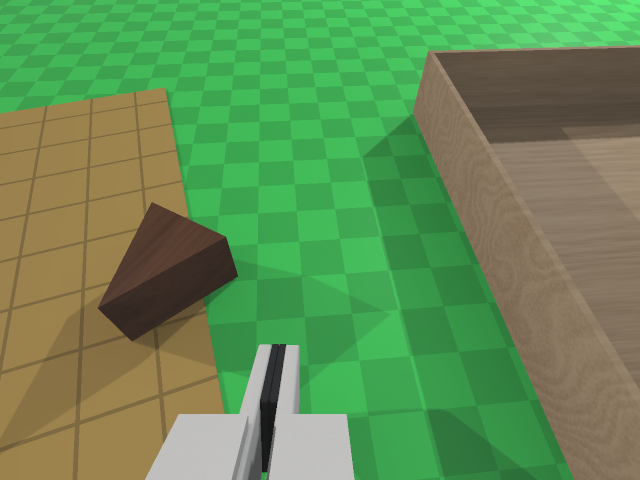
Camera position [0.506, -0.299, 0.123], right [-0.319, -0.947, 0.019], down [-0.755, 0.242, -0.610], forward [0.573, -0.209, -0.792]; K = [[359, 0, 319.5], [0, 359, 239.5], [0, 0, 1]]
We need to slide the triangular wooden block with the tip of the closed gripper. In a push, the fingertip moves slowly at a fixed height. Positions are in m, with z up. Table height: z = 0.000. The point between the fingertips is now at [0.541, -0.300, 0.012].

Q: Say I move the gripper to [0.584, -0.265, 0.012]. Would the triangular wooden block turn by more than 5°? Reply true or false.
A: true

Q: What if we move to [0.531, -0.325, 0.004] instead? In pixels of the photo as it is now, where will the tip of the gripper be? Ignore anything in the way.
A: [367, 387]

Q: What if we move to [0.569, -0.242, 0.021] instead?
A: [62, 336]

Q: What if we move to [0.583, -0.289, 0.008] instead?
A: [223, 277]

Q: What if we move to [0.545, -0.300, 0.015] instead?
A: [276, 359]
